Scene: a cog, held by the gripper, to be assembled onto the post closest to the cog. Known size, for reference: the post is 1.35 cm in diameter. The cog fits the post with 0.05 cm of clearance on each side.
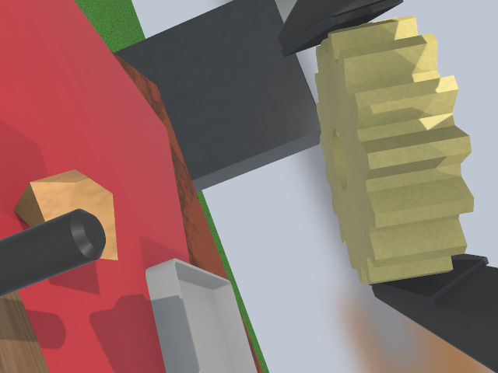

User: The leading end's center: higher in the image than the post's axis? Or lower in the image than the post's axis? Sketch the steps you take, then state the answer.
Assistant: Leading end at (339, 159), post at (94, 231)
Gap along the axis ≈ 61.1 mm
Pushed straight on, it lands at (99, 251)
Its miss has a component of 20.7 px toward the bottom of the picture
Scale that way ≈ 4.09 px/mm
Offset = 20.7 / 4.09 = 5.1 mm
Answer: Lower

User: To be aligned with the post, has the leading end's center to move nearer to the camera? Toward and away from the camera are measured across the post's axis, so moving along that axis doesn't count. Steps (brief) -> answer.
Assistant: Leading end at (339, 159), post at (94, 231)
Gap along the axis ≈ 61.1 mm
Pushed straight on, it lands at (99, 251)
Its miss has a component of 3.2 px nearer to the camera
Scale that way ≈ 1.99 px/mm
Offset = 3.2 / 1.99 = 1.6 mm
Answer: No

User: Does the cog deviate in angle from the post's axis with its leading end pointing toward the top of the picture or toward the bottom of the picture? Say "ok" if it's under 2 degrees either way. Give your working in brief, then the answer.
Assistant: Leading end at (339, 159)
10 mm back along its center line: (383, 152)
If it were straight, that would be at (381, 143)
The difference has a component of 8.7 px toward the bottom of the picture
At about 4.44 px/mm, that's 8.7 / 4.44 = 2.0 mm
Its tail end leans asin(2.0 / 10) = 12° that way, so its leading end points toward the top of the picture
Answer: Up

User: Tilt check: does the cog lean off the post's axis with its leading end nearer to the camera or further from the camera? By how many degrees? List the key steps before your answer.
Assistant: Leading end at (339, 159)
10 mm back along its center line: (383, 152)
If it were straight, that would be at (381, 143)
The difference has a component of 0.5 px further from the camera
At about 0.99 px/mm, that's 0.5 / 0.99 = 0.5 mm
Its tail end leans asin(0.5 / 10) = 3° that way, so its leading end points nearer to the camera
Answer: 3 degrees nearer

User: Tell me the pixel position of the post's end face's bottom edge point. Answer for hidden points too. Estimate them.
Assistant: (101, 249)

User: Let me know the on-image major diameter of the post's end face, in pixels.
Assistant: 38

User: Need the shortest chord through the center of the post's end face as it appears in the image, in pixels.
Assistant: 19

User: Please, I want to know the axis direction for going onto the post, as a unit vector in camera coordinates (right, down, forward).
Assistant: [-0.93, 0.36, 0.11]

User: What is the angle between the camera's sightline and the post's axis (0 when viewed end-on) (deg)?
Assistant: 63

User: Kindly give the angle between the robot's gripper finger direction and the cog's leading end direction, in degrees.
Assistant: 64

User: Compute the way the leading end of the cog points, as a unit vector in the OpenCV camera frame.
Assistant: [-0.98, 0.17, 0.06]
